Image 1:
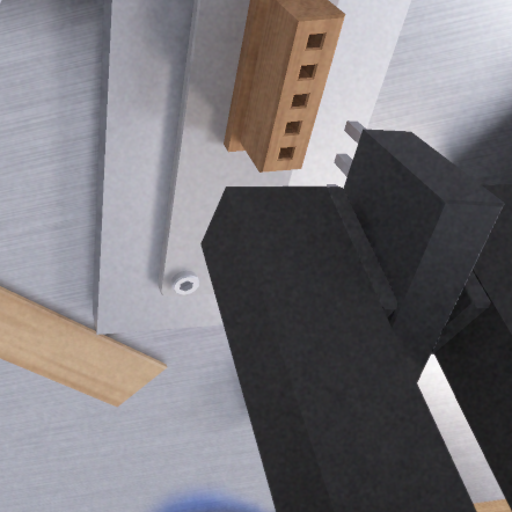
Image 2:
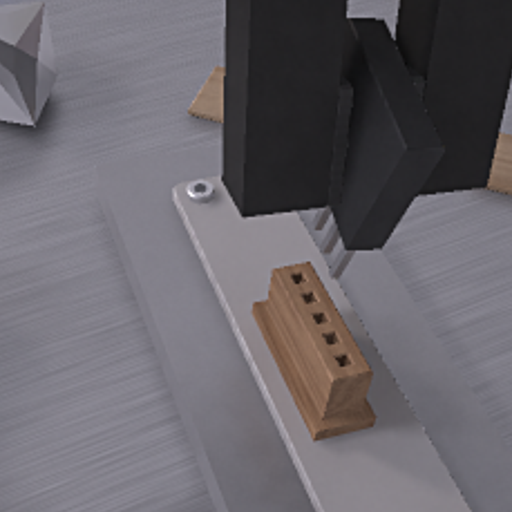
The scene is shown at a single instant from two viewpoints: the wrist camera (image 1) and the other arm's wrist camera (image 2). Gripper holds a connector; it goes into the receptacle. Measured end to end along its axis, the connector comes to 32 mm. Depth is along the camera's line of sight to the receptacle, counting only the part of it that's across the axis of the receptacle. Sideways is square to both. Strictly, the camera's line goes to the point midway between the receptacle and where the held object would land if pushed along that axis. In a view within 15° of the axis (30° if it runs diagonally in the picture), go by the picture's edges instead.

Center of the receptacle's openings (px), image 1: [299, 101]
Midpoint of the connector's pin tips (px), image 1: [330, 188]
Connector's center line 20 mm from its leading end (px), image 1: [382, 252]
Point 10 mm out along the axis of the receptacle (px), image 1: [325, 130]
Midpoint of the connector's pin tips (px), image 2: [316, 226]
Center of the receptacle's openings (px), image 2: [320, 317]
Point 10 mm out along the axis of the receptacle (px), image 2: [329, 278]
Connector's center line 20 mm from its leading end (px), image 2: [361, 142]
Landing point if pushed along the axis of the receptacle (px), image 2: [304, 289]
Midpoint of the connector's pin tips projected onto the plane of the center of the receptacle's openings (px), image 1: [291, 138]
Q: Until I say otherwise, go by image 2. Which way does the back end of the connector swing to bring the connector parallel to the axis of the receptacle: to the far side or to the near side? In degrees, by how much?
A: 5° to the far side
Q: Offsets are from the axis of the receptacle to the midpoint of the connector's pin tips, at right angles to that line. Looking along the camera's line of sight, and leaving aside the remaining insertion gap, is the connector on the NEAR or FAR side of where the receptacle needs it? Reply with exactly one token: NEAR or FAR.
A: FAR
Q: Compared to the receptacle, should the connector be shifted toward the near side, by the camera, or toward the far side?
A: Toward the near side, 5.9 mm.
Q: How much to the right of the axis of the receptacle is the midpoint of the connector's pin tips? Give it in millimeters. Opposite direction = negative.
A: -4.0
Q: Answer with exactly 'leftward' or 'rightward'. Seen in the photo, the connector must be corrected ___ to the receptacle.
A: rightward
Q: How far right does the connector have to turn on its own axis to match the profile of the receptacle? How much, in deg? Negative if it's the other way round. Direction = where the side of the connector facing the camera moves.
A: 5
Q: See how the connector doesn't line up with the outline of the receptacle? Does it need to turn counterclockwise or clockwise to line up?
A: counterclockwise
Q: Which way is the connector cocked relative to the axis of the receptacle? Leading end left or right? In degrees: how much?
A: 12° left
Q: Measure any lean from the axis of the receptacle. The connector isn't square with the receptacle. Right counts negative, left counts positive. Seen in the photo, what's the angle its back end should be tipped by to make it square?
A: 12°
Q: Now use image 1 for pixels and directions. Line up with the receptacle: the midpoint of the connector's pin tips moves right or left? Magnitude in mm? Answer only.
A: 4.5 mm right
